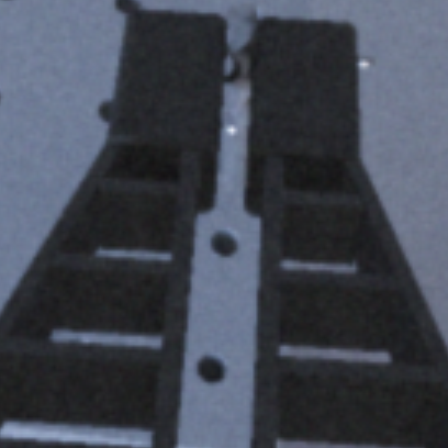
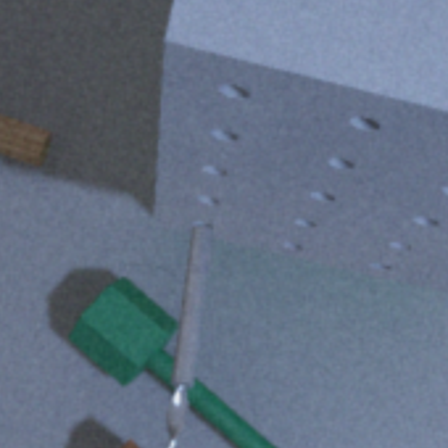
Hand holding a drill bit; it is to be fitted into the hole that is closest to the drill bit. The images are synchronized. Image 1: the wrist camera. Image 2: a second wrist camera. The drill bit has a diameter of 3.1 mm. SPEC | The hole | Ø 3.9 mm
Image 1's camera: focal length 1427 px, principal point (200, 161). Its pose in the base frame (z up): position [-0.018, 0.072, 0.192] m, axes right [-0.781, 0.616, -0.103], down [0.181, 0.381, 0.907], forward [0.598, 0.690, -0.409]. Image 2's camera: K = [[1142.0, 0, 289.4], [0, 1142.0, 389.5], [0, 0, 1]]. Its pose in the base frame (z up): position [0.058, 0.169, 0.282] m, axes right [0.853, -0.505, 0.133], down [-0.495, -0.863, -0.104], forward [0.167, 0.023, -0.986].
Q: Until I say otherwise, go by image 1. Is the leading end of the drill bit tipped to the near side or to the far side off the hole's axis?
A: far side

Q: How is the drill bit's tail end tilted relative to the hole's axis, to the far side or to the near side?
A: near side

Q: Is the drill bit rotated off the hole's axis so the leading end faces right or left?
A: right

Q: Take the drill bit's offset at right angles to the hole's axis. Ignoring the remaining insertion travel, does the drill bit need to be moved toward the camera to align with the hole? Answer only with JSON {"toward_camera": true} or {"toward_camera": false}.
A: {"toward_camera": true}
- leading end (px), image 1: (236, 183)
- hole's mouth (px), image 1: (224, 242)
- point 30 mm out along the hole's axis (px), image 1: (247, 150)
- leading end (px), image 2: (202, 228)
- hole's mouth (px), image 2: (224, 135)
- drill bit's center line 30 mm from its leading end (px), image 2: (175, 432)
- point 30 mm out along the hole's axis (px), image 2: (179, 339)
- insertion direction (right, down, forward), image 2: [0.20, -0.97, 0.13]
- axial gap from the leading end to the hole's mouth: 13.1 mm
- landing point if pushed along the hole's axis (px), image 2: (221, 142)
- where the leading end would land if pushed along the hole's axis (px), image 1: (227, 220)

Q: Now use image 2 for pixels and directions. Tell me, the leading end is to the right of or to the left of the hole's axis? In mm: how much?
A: left, 0.1 mm
